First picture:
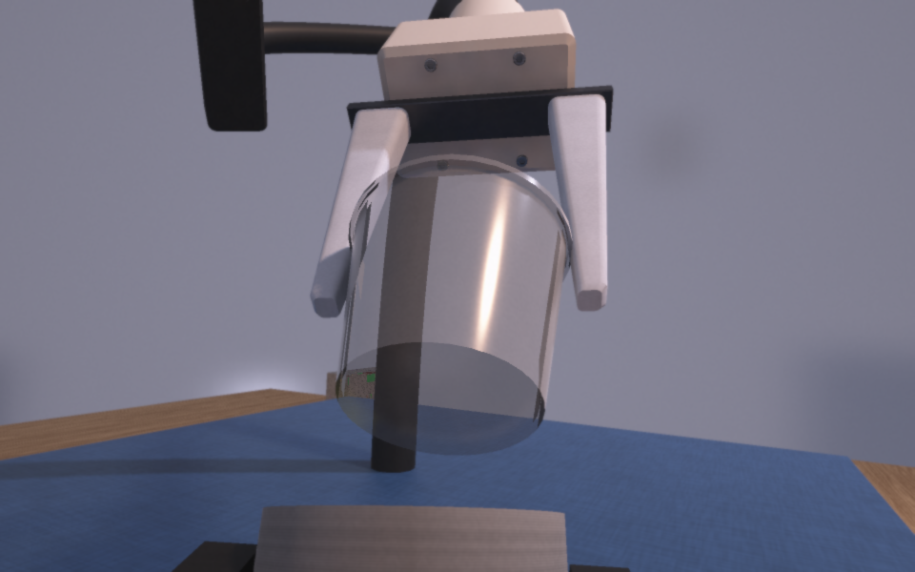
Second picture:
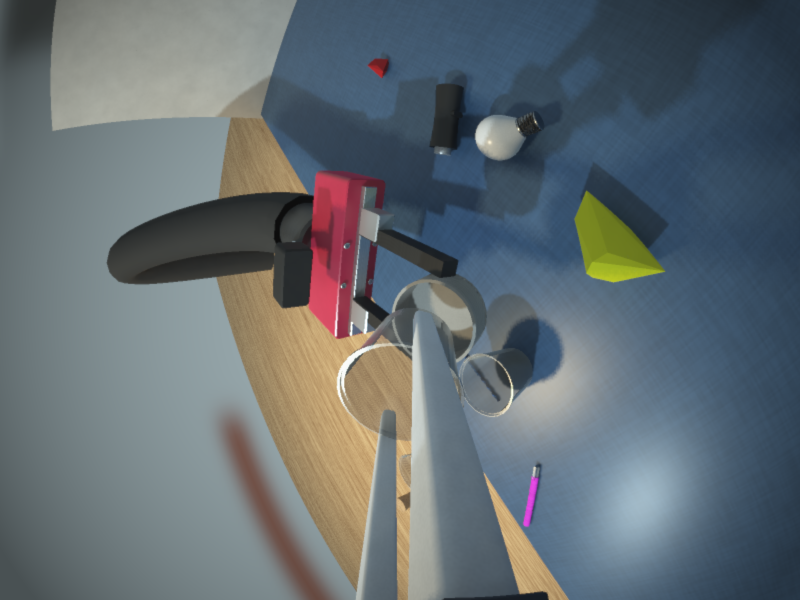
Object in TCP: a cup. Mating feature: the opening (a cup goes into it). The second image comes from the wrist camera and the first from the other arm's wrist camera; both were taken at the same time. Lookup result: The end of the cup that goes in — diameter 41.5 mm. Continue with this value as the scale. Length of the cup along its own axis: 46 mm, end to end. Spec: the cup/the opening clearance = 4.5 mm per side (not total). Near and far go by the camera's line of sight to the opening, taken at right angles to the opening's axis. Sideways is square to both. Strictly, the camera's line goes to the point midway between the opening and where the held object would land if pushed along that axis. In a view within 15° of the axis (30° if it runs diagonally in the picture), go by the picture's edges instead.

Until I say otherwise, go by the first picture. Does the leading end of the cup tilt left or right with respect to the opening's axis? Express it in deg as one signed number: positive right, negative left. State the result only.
-5

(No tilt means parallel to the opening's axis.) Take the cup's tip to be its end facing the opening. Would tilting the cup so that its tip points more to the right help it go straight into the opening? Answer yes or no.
yes

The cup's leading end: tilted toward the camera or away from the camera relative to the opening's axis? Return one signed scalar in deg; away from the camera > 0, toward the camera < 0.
-19

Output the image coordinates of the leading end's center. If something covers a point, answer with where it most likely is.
(439, 406)

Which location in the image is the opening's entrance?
(416, 512)

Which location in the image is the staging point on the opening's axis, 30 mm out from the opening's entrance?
(423, 355)

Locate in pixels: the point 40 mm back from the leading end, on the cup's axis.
(457, 265)

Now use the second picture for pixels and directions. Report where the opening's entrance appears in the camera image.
(431, 324)

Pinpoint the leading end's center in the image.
(414, 342)

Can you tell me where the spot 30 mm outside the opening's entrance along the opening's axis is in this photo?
(407, 343)

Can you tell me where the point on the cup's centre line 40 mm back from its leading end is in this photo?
(401, 389)

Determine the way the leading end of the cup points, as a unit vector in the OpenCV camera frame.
[0.19, -0.45, 0.88]

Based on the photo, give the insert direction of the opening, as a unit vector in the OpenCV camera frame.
[0.49, -0.29, 0.82]

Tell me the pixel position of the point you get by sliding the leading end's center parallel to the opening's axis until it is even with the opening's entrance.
(429, 329)

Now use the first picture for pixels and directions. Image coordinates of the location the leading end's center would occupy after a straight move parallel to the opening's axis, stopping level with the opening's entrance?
(436, 512)

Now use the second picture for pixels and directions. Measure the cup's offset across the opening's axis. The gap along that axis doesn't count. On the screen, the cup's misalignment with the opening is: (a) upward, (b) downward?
(b) downward
